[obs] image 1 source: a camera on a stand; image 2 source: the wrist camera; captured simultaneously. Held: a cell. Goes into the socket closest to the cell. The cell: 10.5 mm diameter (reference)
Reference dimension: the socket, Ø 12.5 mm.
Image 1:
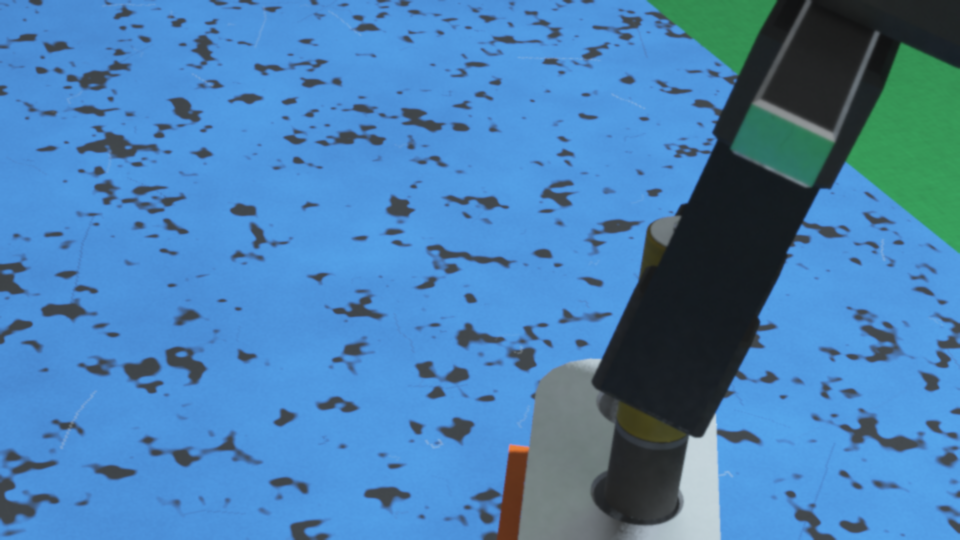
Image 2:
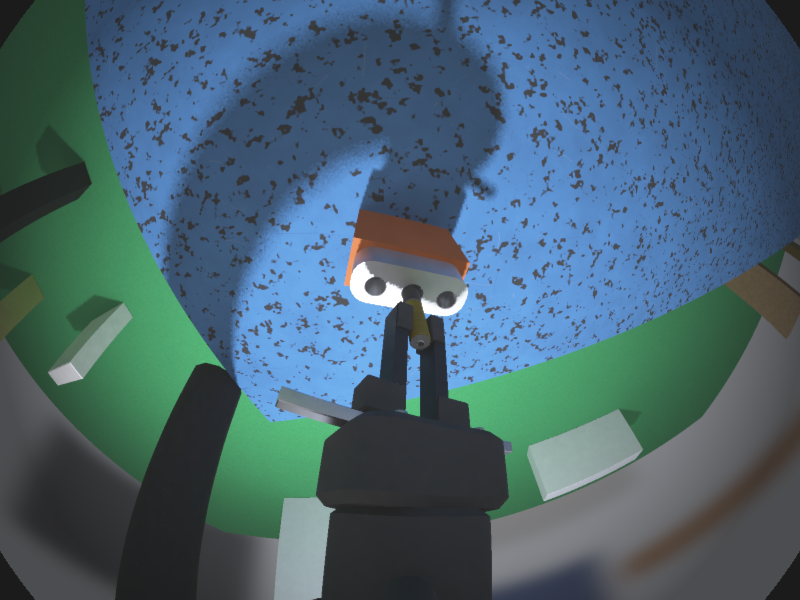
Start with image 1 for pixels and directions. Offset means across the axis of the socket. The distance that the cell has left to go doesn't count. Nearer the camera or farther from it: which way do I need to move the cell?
Farther from it.
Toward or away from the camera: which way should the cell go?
Away from the camera
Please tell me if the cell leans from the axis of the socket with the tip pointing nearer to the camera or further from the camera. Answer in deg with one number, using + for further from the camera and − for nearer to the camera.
0
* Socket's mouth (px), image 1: (637, 495)
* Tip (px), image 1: (639, 498)
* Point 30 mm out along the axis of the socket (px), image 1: (665, 321)
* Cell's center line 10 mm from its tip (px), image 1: (649, 442)
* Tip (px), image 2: (410, 294)
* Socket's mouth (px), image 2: (412, 293)
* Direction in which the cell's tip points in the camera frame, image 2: [-0.08, -0.54, 0.84]
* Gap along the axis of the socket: 0.2 mm
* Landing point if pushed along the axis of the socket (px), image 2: (410, 294)
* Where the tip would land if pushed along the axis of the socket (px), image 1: (639, 499)
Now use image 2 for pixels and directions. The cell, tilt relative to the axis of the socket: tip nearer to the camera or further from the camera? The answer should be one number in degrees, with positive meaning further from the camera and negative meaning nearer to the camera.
-1
